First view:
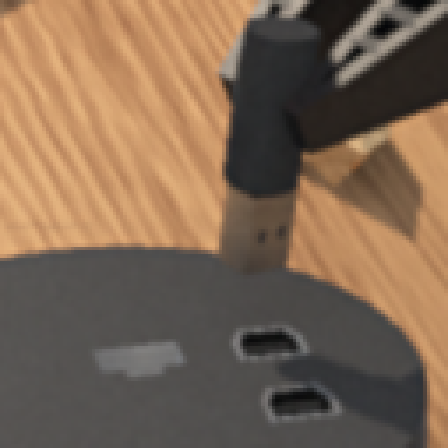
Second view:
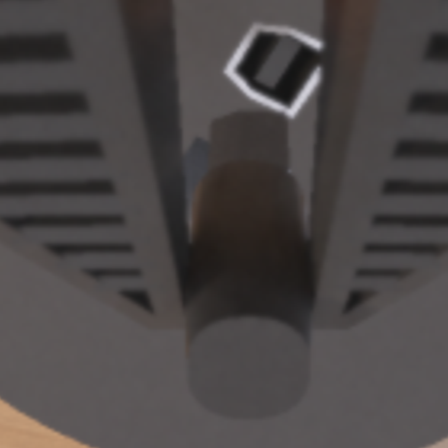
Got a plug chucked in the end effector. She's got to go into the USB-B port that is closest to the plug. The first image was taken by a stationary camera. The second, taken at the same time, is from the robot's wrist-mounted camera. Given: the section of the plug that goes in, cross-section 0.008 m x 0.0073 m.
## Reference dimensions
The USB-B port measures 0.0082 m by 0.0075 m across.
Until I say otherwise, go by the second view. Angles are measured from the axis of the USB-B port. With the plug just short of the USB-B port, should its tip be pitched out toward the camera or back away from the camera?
Out toward the camera
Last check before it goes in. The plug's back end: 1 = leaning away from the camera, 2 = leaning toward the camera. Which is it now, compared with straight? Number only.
2
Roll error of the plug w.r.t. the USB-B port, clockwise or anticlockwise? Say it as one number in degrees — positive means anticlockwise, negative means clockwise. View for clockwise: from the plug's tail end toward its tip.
+27.8
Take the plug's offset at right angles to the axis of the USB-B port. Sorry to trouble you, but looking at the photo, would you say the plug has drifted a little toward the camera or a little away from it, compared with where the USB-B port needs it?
away
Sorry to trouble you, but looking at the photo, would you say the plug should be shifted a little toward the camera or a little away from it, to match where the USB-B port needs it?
toward
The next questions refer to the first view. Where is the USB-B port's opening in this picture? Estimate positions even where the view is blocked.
[268, 342]
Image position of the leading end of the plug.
[248, 261]
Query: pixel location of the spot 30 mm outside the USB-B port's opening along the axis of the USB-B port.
[264, 146]
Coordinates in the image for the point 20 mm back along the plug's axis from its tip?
[267, 129]
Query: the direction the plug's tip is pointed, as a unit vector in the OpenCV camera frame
[-0.11, 0.94, 0.33]
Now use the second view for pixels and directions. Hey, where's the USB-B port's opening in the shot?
[277, 66]
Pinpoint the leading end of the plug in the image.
[248, 144]
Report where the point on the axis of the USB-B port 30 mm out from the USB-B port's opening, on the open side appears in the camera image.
[253, 248]
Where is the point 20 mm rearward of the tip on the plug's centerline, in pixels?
[248, 258]
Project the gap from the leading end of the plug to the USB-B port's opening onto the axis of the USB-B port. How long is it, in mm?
12 mm
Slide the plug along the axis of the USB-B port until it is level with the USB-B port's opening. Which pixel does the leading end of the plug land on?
[258, 78]
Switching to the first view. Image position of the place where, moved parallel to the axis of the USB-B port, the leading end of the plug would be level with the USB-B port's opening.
[250, 341]
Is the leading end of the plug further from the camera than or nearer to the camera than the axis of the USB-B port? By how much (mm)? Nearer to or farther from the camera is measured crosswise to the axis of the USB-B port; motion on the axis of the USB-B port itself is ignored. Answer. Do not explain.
0 mm
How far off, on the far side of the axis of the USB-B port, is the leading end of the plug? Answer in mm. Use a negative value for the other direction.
0
